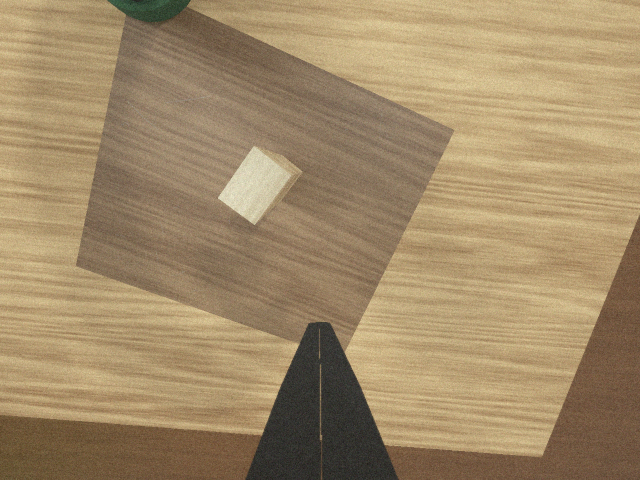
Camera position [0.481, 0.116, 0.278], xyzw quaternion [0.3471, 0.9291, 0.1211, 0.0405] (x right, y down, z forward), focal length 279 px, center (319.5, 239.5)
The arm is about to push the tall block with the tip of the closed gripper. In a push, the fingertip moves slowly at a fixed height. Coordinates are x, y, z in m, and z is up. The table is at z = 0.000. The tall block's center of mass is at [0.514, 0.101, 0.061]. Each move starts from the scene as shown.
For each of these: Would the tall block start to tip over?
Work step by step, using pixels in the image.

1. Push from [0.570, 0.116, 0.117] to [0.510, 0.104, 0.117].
Center of mass: [271, 181]
Path: [207, 266] to [265, 186]
The push is 0.117 m up, and the edge of the base is 0.018 m past the center of mass.
Tipping takes table friction over about 0.2, and most tables have more.
Answer: Yes

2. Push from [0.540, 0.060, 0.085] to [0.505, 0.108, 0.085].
Center of mass: [271, 181]
Path: [194, 162] to [283, 182]
The push is 0.085 m up, and the edge of the base is 0.013 m past the center of mass.
Tipping takes table friction over about 0.2, and most tables have more.
Answer: Yes
